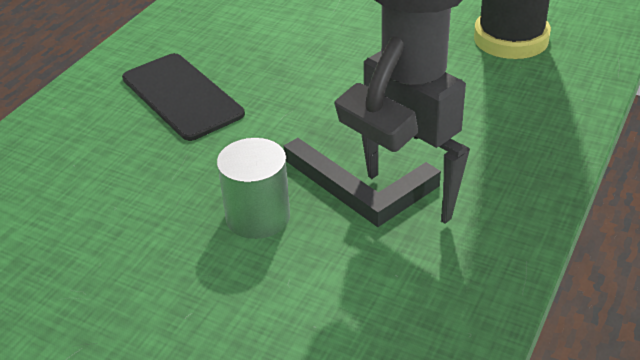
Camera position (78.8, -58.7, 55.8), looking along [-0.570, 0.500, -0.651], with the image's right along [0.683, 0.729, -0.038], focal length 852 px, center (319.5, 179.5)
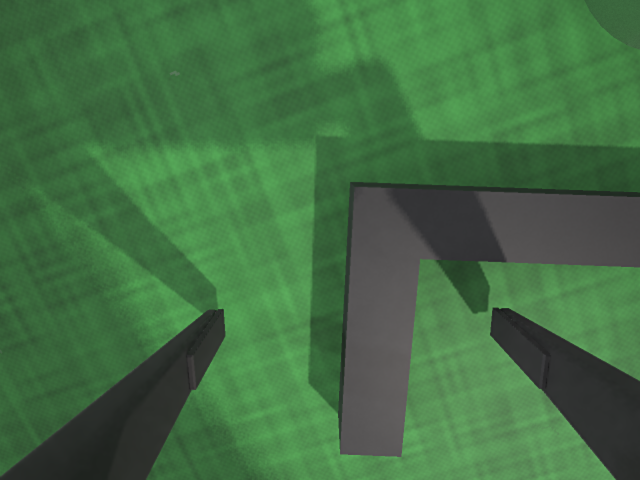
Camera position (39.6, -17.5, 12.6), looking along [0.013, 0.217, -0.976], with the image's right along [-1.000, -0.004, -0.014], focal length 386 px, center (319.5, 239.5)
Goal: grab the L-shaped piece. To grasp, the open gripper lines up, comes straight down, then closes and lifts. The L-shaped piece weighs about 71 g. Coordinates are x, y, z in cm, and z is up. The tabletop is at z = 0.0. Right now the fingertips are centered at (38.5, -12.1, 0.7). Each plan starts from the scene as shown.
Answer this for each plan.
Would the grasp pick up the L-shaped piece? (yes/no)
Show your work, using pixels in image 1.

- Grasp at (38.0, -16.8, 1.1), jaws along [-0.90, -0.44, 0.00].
Open fingertips: (327, 205) and (416, 226)
Their height above the table: 1.1 cm
Way in: clear.
The fingers overlap it by 0.9 cm from their tips.
They meet a corner or a slope.
That's too steep for friction to hold.
Answer: no

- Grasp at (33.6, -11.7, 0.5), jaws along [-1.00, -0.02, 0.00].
Open fingertips: (343, 155) and (407, 194)
Their height above the table: 0.5 cm
Way in: a finger hits the L-shaped piece at (412, 181).
Answer: no

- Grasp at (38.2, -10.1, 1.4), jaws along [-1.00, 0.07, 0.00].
Open fingertips: (389, 159) and (452, 203)
Their height above the table: 1.4 cm
Way in: clear.
The fingers overlap it by 0.6 cm from their tips.
Width at the pads: 1.9 cm
Once gripped, the pads press on it head-on.
Weight: about 71 g
Center of mass: (359, 183), 5.8 cm horizontally from the middle of where it's gripped
The pads can hold that.
Answer: yes
